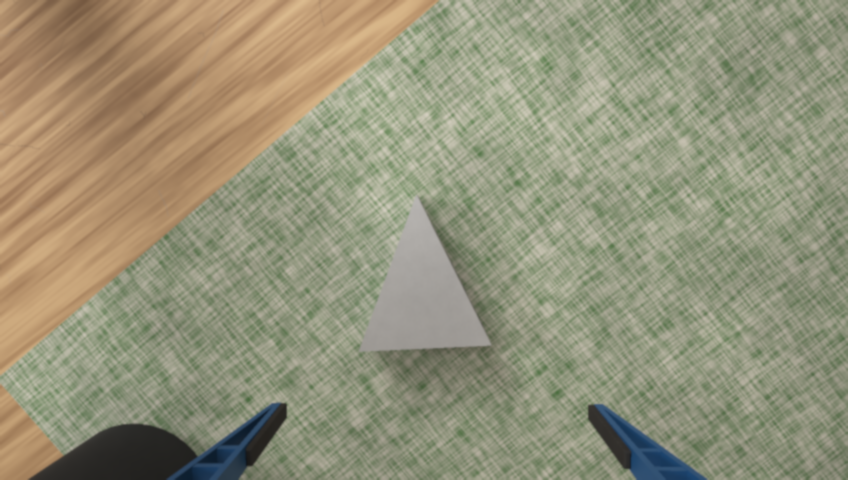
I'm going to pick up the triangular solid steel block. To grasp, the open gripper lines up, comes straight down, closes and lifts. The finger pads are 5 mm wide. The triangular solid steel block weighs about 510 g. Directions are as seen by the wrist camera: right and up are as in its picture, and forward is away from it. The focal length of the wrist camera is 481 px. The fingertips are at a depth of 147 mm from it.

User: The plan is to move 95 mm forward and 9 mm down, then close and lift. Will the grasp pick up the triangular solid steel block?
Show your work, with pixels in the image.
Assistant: Open fingertips: (341, 362) and (523, 362)
Their height above the table: 15 mm
Way in: clear.
Between the pads: nothing. They close 7 mm to the side of it.
Answer: No

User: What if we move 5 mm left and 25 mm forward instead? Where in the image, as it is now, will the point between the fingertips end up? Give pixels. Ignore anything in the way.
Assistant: (419, 385)

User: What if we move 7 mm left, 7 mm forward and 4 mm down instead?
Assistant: (415, 415)

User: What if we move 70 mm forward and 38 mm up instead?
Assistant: (432, 271)

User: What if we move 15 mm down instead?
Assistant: (436, 459)

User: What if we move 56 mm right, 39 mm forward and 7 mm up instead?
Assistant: (578, 357)

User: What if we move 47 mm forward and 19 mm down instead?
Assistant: (433, 416)

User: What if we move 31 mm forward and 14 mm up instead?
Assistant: (434, 344)
